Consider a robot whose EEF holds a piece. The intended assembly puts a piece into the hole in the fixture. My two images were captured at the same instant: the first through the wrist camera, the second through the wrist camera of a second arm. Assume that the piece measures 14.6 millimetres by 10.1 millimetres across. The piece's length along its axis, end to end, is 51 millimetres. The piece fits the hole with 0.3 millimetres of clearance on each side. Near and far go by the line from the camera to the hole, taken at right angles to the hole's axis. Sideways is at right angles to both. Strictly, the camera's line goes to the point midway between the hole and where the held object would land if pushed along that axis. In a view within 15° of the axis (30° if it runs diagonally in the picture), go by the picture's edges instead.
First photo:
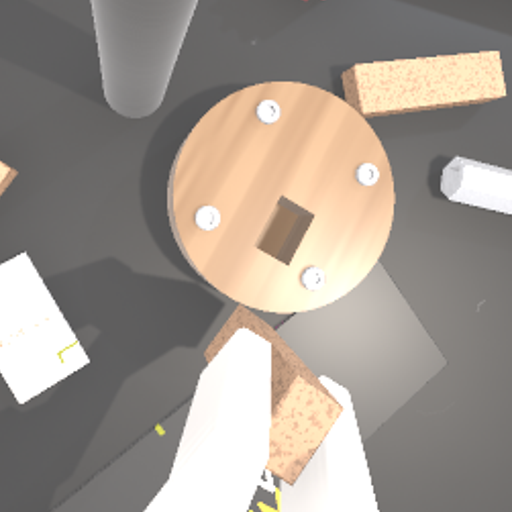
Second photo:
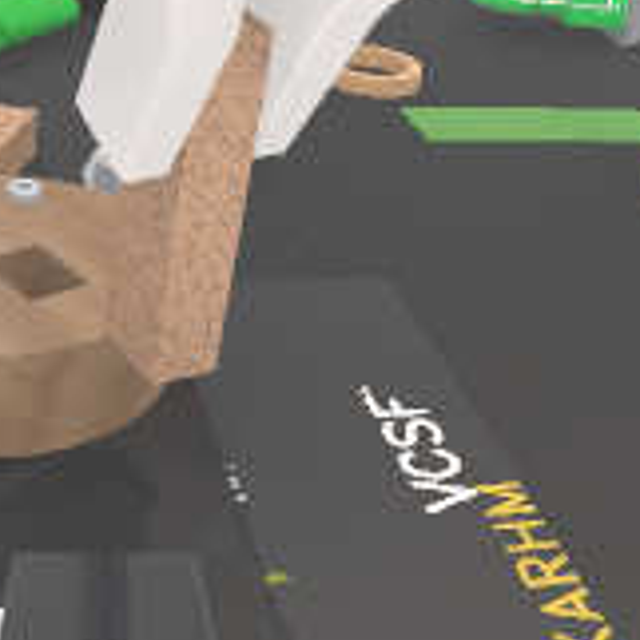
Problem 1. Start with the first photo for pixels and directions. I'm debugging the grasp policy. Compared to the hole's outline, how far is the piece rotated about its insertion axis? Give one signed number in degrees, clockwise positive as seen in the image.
7°
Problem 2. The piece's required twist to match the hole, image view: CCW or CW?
CCW
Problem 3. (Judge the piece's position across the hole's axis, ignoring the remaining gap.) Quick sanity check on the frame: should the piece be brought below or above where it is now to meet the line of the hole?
Above
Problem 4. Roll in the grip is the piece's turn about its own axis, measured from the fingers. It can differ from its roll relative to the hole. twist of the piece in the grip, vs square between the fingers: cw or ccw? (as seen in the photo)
cw
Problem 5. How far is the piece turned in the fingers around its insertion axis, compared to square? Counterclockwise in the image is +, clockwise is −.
-4°
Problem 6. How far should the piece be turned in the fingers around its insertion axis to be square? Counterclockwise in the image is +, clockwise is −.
4°
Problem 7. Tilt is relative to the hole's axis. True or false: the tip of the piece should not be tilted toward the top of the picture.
True
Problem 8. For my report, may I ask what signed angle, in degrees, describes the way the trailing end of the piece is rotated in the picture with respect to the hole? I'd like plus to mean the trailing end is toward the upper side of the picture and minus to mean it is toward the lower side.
-5°
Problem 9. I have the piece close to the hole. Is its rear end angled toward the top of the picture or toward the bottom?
Bottom
